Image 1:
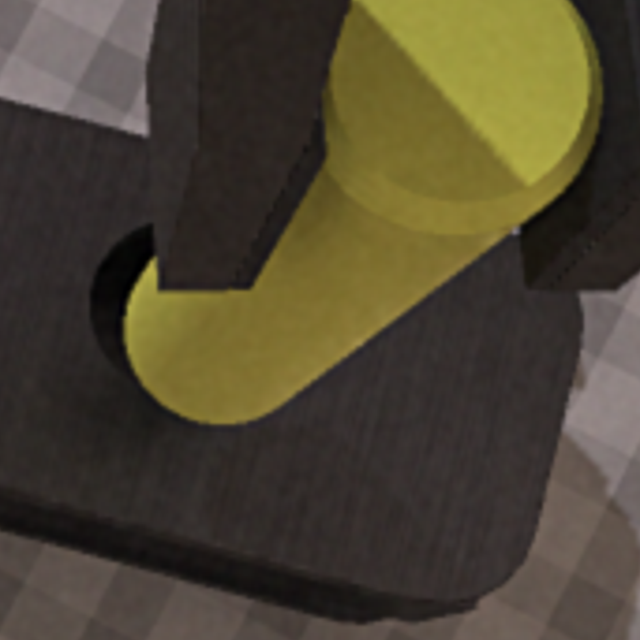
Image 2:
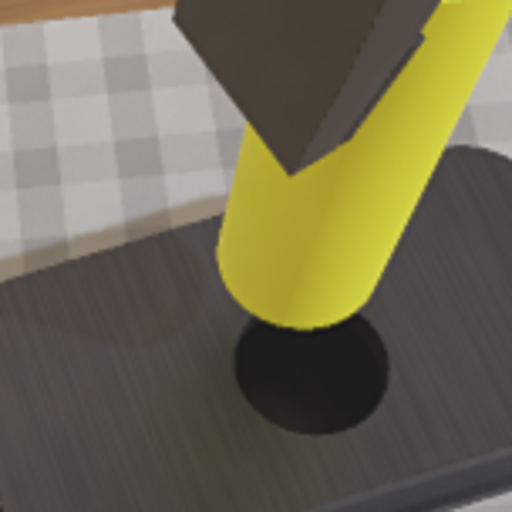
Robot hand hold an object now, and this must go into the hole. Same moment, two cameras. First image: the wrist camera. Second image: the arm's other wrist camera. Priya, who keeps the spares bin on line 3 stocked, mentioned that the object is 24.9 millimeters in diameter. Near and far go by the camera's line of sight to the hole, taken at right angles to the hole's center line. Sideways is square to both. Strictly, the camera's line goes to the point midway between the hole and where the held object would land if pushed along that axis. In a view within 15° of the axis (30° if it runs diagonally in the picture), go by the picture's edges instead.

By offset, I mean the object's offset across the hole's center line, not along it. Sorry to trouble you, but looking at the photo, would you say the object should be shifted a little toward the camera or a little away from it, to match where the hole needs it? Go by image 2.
toward
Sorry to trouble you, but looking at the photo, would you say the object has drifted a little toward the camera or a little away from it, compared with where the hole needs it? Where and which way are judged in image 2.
away
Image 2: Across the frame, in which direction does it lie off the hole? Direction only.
left
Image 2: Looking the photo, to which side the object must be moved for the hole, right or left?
Right
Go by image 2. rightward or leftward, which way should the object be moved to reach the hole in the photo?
rightward
